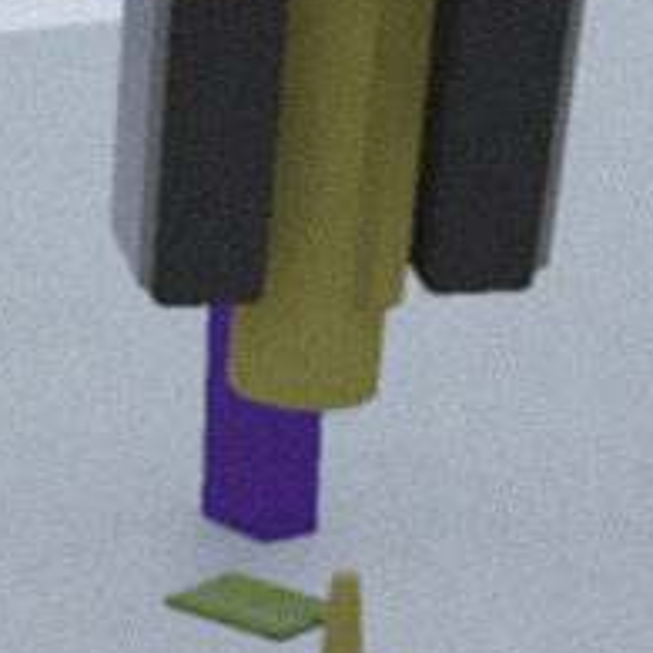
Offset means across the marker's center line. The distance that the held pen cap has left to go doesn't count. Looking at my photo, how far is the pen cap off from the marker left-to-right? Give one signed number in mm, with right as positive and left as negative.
-4.6 mm

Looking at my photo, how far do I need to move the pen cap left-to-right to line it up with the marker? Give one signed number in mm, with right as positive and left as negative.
+4.6 mm

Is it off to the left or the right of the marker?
left

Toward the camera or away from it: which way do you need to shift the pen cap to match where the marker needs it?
Away

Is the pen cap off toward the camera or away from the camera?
toward the camera

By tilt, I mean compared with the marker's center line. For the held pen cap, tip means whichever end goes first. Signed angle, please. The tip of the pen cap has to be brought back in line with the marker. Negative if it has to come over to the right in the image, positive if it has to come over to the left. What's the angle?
-3°

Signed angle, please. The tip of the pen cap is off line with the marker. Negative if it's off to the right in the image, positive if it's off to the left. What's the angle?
3°

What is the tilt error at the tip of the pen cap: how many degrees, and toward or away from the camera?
2° away from the camera

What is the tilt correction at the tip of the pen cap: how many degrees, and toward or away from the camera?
2° toward the camera
